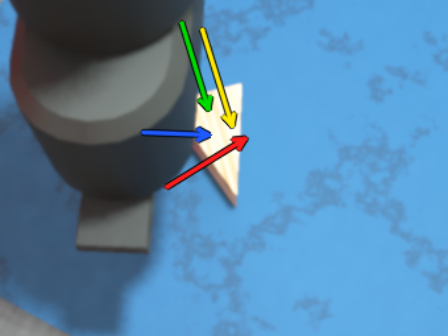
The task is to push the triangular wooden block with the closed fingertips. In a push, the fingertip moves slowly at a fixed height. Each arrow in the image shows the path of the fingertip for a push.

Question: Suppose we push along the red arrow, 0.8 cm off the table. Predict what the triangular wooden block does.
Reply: It slides, and turns counterclockwise by about 55° (seen from above).
